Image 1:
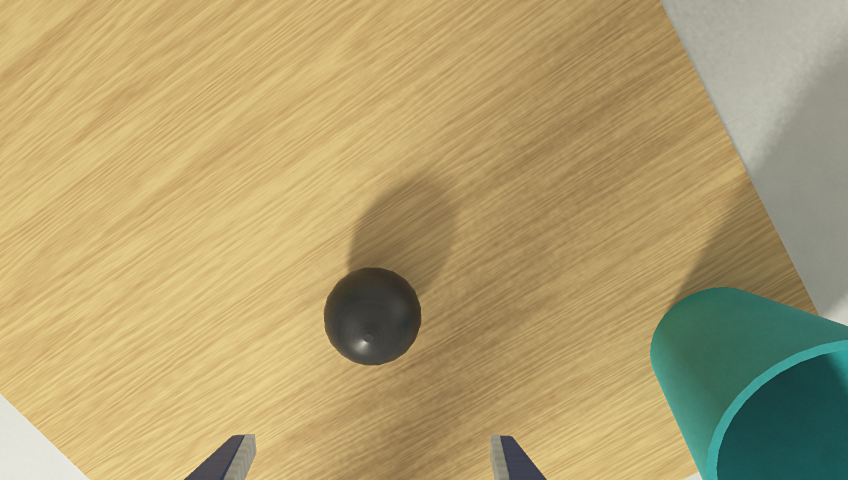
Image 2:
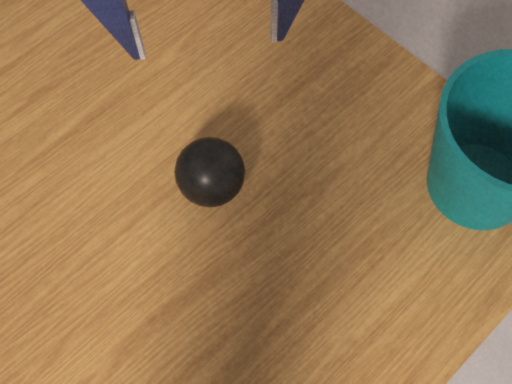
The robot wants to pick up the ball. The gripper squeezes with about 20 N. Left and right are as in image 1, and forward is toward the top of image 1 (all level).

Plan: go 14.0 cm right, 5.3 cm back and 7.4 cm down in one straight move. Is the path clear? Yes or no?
No
